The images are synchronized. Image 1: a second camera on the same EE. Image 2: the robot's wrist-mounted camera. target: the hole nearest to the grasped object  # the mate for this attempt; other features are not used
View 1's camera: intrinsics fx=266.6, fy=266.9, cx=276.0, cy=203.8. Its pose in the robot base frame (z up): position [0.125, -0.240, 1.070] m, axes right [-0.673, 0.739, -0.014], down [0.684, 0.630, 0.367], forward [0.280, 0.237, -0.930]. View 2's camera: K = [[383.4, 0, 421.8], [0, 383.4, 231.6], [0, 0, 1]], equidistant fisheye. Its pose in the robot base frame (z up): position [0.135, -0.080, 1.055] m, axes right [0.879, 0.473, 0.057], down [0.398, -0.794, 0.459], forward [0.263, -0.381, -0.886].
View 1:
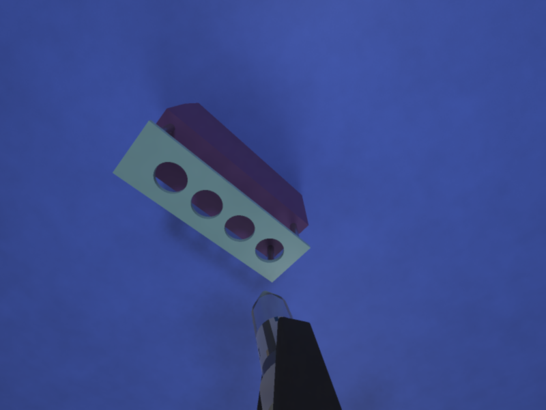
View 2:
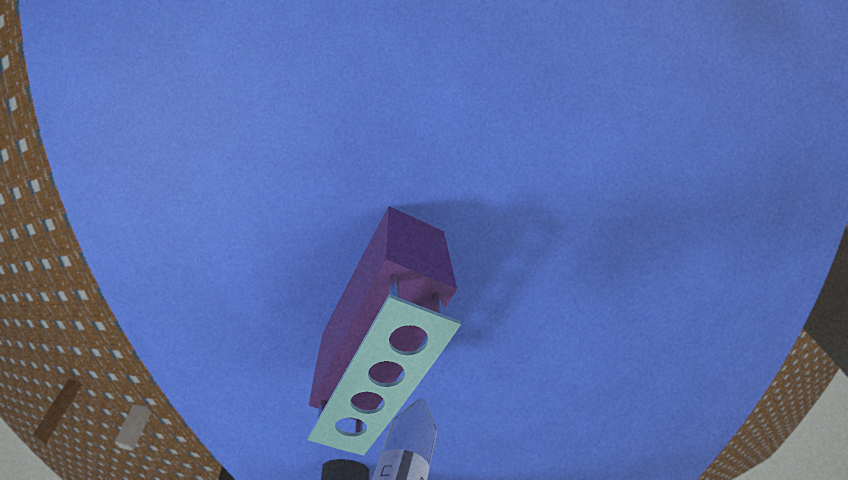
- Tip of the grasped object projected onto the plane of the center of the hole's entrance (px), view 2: [414, 344]
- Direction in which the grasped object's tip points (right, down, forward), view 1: [-0.19, -0.18, 0.96]
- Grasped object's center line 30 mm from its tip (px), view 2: [405, 460]
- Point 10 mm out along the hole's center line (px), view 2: [410, 355]
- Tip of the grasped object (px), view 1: [264, 294]
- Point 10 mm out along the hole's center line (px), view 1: [269, 260]
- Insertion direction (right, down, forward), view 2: [-0.09, -0.40, 0.91]
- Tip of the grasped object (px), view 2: [421, 401]
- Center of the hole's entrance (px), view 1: [269, 250]
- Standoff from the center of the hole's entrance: 35.2 mm
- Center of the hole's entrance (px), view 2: [408, 340]

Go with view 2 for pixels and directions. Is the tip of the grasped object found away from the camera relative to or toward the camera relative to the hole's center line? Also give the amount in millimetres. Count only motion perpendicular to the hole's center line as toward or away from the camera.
Away, 2.7 mm

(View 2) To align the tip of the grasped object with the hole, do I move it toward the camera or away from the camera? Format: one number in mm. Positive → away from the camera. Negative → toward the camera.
-2.7
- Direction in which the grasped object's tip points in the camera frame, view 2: [0.18, -0.31, 0.93]

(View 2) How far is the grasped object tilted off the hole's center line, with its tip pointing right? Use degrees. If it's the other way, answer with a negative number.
15

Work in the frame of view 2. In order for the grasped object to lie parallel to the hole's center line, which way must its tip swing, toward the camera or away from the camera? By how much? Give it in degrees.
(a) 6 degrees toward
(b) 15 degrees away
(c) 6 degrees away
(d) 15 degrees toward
a
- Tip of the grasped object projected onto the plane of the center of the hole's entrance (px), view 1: [264, 253]

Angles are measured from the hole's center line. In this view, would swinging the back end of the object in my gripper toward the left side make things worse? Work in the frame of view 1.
No

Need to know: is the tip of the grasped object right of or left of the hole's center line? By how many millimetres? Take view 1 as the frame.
Left, 3.1 mm

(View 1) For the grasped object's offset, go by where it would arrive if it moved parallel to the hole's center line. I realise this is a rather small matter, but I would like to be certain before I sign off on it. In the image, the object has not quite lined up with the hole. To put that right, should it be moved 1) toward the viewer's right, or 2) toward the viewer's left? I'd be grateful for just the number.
1
